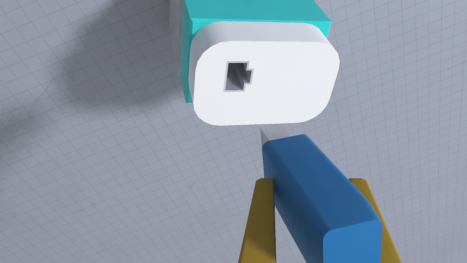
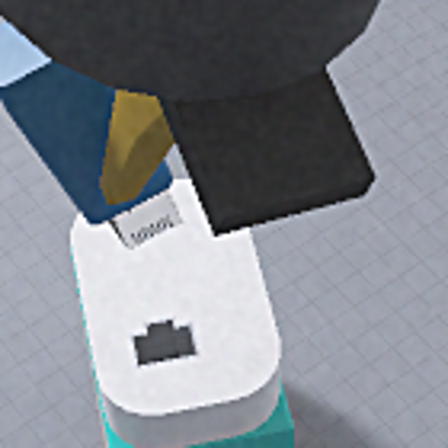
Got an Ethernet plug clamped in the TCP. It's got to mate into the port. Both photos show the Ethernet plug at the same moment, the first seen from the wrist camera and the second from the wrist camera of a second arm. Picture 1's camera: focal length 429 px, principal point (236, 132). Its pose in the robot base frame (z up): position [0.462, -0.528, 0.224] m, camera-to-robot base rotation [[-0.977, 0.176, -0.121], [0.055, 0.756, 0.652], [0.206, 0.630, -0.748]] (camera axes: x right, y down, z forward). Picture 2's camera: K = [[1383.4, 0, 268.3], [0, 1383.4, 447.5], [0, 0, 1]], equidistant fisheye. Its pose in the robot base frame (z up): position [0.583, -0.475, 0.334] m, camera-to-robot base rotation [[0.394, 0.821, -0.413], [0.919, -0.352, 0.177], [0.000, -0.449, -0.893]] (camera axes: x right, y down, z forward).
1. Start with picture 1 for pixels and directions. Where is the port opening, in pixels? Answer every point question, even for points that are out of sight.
(236, 76)
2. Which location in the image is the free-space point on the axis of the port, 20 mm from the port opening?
(247, 107)
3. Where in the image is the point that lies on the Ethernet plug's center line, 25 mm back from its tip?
(298, 180)
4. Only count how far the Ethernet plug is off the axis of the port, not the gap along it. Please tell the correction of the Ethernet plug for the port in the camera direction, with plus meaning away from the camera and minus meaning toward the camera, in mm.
-2.1 mm
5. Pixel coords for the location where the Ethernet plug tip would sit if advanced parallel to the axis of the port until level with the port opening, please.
(244, 77)
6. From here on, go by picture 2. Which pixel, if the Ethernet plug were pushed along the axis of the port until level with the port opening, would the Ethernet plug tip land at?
(163, 330)
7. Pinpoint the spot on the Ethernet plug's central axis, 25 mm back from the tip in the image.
(101, 149)
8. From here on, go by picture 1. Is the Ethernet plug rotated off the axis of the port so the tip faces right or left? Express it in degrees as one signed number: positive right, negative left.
-7
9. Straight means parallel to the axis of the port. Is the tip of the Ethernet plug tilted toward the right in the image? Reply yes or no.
no
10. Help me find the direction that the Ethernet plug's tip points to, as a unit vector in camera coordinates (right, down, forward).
[-0.23, -0.40, 0.89]
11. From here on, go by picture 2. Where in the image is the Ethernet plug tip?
(150, 223)
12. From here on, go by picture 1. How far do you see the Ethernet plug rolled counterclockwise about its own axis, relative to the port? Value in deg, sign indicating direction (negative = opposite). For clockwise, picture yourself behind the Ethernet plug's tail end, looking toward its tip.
9
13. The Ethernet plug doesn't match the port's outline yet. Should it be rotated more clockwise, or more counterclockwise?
It should be rotated more clockwise.
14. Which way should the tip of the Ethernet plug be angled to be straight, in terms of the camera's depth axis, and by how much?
Toward the camera, 14°
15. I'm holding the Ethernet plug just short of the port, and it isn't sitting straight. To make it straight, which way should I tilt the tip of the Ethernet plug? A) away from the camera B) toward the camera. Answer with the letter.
B
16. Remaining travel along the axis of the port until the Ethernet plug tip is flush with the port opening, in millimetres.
38.1 mm
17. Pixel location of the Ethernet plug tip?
(271, 141)
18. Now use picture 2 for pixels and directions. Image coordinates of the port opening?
(164, 345)
